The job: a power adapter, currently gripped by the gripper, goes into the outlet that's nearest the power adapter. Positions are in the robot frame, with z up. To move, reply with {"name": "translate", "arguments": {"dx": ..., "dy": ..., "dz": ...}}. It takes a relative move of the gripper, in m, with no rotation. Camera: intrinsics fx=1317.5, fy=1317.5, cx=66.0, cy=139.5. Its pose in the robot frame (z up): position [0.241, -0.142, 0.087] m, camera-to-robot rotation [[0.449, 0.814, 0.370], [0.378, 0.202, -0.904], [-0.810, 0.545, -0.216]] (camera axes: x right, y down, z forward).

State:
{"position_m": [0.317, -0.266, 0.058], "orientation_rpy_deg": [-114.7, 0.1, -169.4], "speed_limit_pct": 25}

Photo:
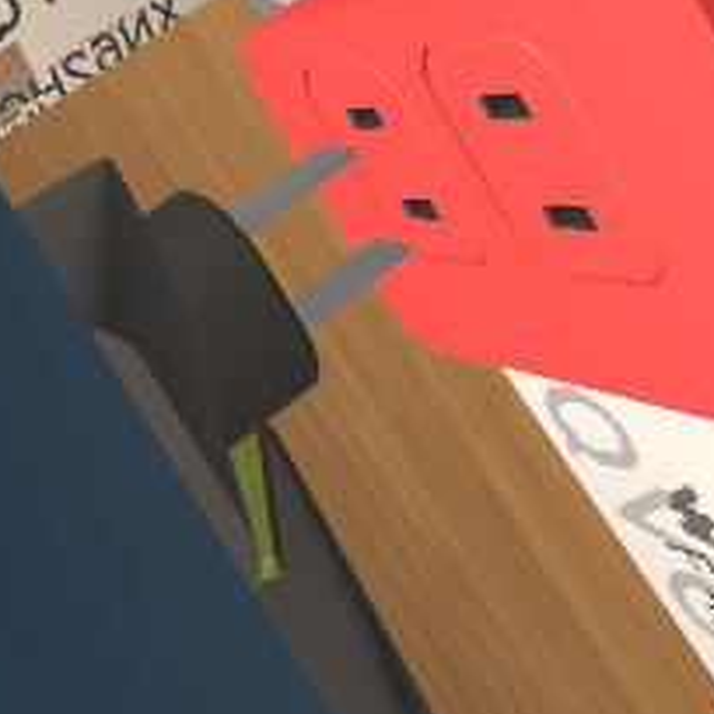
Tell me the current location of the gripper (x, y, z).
[0.317, -0.266, 0.058]
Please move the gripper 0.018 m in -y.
{"name": "translate", "arguments": {"dx": 0.000, "dy": -0.018, "dz": 0.000}}
